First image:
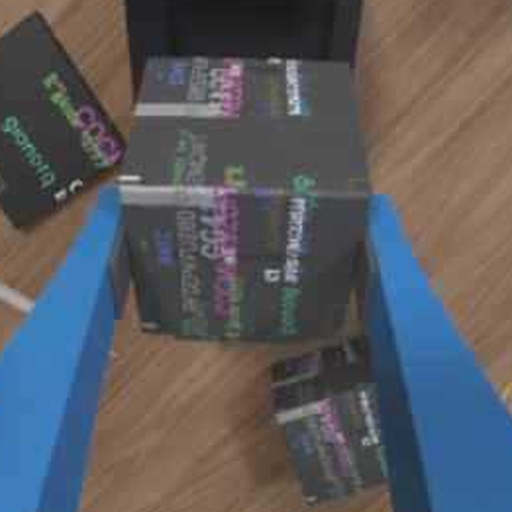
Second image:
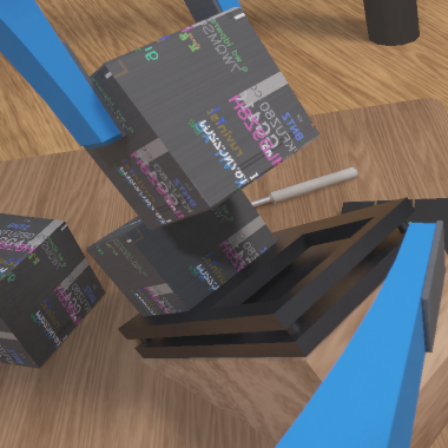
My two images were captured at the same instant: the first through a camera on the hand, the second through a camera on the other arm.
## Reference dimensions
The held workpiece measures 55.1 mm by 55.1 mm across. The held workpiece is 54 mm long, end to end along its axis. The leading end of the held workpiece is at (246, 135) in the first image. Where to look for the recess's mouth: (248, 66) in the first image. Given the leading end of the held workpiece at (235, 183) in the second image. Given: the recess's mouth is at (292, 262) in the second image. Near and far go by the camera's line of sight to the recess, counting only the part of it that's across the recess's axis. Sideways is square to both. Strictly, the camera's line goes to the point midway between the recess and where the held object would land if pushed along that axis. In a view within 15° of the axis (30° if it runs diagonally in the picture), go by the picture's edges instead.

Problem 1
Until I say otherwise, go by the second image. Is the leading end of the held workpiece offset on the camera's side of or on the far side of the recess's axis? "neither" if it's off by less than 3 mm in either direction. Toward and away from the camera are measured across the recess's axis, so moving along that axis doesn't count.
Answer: neither
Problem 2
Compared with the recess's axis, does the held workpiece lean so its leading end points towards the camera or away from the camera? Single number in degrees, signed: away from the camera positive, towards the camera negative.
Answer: 0
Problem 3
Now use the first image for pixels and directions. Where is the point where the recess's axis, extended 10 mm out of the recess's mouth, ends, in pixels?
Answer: (247, 82)
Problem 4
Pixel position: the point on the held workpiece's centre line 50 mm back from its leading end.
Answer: (243, 261)
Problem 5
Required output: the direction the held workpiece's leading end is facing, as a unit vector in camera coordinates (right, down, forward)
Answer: [0.03, -0.72, 0.70]
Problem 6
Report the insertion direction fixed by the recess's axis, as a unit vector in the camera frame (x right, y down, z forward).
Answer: [0.03, -0.72, 0.70]
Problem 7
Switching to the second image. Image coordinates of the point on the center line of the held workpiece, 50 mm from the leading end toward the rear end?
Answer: (153, 67)
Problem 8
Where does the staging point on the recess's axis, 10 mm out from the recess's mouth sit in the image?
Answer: (278, 243)
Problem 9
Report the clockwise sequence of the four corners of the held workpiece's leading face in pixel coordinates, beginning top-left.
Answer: (153, 229), (253, 164), (318, 137), (213, 208)
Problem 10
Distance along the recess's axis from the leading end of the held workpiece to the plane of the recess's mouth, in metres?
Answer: 0.0389 m
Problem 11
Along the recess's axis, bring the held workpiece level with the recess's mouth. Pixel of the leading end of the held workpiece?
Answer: (292, 262)
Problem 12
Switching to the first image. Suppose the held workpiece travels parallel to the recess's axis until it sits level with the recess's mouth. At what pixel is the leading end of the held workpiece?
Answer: (248, 66)
